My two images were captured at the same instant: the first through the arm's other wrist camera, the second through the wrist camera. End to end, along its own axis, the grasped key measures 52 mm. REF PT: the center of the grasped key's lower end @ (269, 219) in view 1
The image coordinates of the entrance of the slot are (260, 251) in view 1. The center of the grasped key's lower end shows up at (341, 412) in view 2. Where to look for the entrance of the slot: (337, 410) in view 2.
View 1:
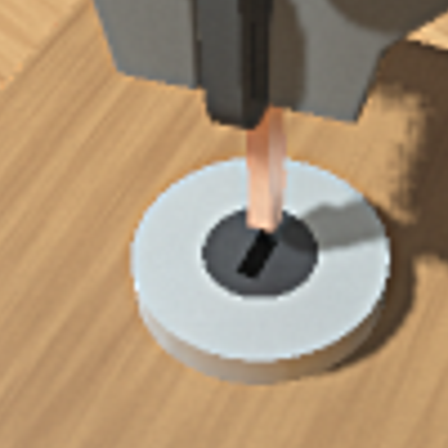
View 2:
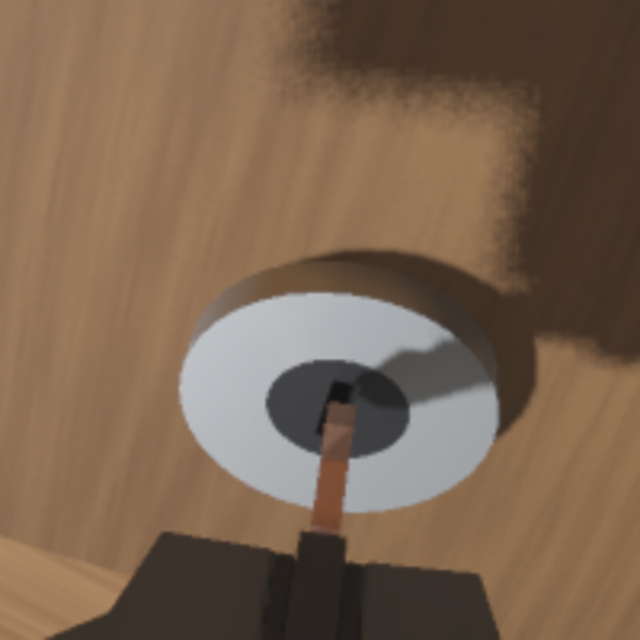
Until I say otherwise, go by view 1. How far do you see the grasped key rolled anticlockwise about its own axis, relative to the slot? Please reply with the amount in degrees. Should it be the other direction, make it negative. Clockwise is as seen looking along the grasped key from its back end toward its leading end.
7

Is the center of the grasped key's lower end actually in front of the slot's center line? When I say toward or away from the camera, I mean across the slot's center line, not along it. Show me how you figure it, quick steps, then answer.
View 1: leading end at (269, 219), slot at (260, 251)
View 2: leading end at (341, 412), slot at (337, 410)
Let g be the gap along the axis, d the offset away from view 1's camera, and s the offset to the right in view 1
s ≈ 1.2 mm
In view 1 it looks 3.7 mm out along the axis: 0.62 g + 0.79 d - 0.01 s = 3.7
In view 2 it looks 0.2 mm out along the axis: 0.68 g - 0.69 d - 0.23 s = 0.2
Solving: g = 3.0 mm, d = 2.3 mm
Answer: no
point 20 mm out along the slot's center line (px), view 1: (258, 133)
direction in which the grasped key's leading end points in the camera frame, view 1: [0.01, 0.70, 0.72]
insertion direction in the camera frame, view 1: [0.01, 0.70, 0.72]
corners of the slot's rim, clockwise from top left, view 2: (332, 379), (361, 385), (342, 440), (314, 433)
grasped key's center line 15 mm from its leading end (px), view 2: (326, 523)
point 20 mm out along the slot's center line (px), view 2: (316, 556)
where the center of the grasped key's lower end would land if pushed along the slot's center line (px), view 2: (344, 392)
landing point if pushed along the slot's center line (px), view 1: (269, 235)
